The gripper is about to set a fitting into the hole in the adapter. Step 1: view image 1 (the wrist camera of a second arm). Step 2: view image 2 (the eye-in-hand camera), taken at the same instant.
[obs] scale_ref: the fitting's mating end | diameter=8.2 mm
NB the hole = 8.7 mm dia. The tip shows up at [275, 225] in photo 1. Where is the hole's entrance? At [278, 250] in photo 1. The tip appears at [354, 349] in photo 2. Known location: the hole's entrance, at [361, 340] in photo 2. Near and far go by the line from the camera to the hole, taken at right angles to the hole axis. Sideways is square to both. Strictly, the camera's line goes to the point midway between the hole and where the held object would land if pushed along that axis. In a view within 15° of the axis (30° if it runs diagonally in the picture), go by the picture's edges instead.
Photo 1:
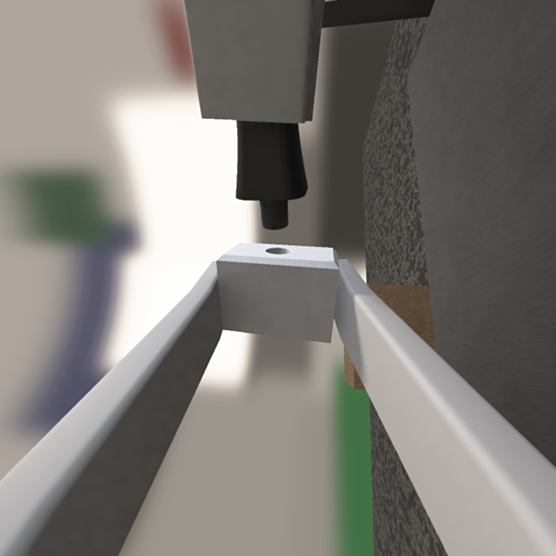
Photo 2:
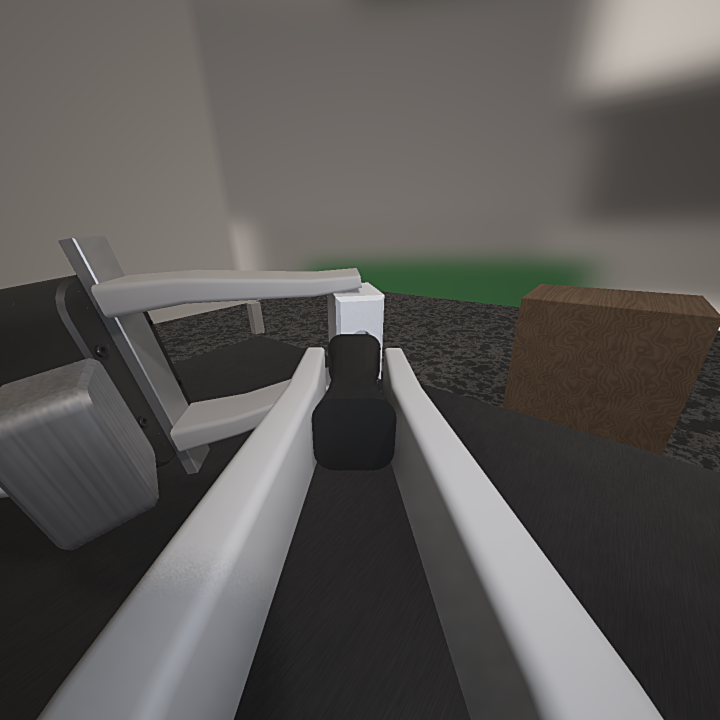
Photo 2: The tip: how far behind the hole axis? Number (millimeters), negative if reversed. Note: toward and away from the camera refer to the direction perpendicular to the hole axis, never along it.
-3

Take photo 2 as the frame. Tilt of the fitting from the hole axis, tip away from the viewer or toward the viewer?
Away
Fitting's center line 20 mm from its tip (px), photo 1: [270, 151]
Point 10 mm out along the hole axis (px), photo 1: [278, 220]
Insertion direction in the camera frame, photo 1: [-0.01, 0.93, 0.37]
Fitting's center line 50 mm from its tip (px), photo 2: [354, 426]
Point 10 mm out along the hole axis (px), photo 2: [367, 349]
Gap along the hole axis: 9 mm
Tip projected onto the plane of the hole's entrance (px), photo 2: [349, 341]
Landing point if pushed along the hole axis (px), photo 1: [275, 254]
